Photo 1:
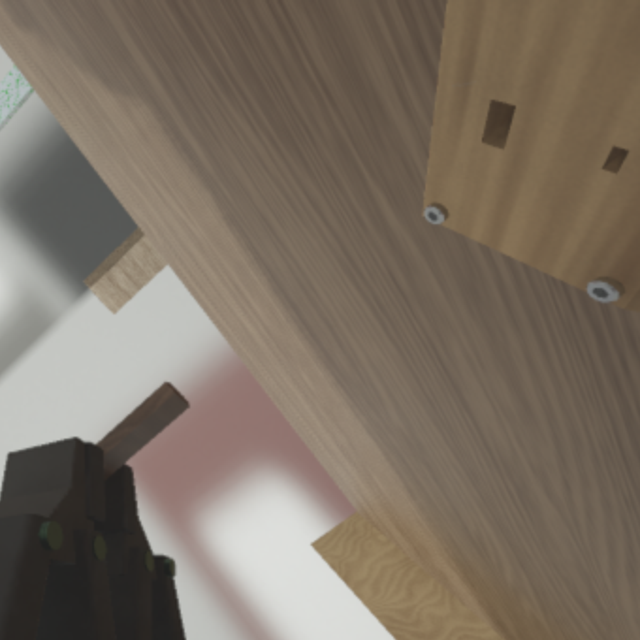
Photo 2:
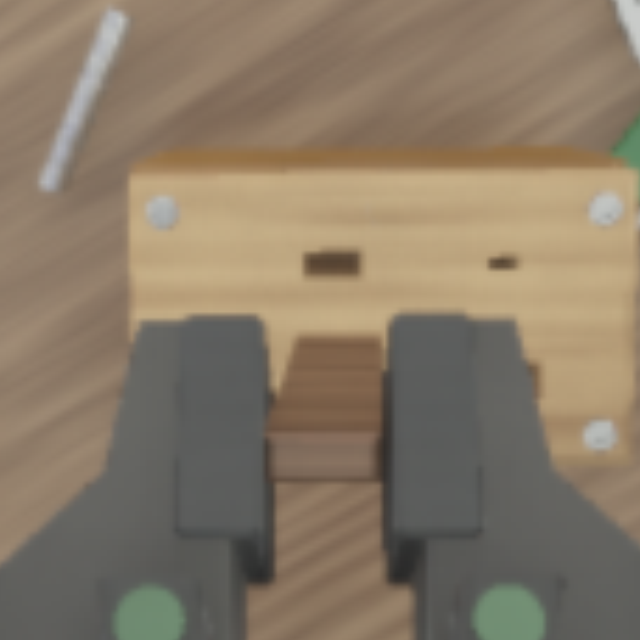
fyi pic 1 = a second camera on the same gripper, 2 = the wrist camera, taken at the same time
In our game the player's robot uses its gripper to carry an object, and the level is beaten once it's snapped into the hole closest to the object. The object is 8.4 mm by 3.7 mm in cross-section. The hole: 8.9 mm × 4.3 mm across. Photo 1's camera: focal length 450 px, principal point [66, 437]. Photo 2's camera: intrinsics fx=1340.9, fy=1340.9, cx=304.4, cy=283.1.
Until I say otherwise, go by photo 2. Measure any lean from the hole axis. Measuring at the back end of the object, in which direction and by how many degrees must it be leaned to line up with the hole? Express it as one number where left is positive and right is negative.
-2°
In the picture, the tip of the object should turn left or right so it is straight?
left
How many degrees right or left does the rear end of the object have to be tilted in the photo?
2° right.
